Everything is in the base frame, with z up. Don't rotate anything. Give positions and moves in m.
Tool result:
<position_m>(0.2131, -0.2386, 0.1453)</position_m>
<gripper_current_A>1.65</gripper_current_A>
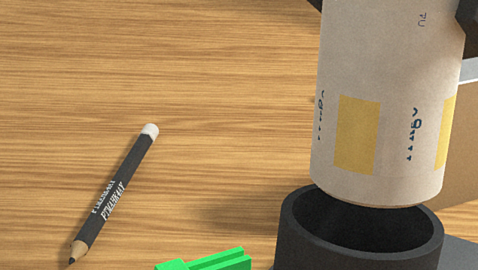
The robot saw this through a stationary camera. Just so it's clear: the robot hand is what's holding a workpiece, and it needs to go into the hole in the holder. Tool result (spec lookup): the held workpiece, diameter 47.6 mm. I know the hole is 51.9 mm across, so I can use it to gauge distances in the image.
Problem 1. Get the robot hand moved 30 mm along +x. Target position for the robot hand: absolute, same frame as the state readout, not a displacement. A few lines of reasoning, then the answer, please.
Now at (0.2131, -0.2386, 0.1453)
Move by (0.0300, 0.0000, 0.0000)
x: 0.2131 + 0.0300 = 0.2431
y: -0.2386 + 0.0000 = -0.2386
z: 0.1453 + 0.0000 = 0.1453
Answer: (0.2431, -0.2386, 0.1453)

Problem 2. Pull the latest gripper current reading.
1.65 A
